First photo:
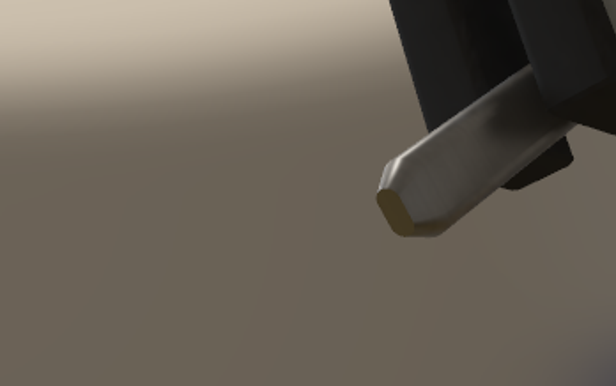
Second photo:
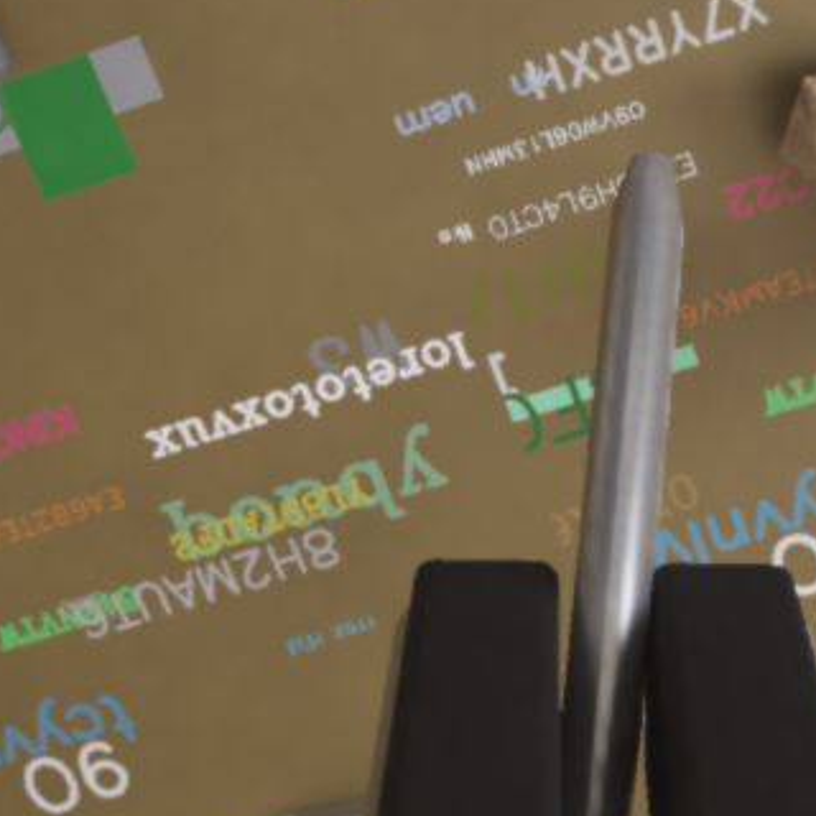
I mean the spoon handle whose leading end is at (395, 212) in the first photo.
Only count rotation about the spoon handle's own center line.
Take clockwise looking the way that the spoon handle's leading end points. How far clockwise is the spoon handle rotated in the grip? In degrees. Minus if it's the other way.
-7
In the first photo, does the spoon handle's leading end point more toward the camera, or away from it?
Toward
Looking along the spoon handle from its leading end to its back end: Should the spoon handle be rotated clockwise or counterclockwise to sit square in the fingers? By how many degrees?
7° counterclockwise
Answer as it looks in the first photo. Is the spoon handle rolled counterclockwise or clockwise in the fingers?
Clockwise
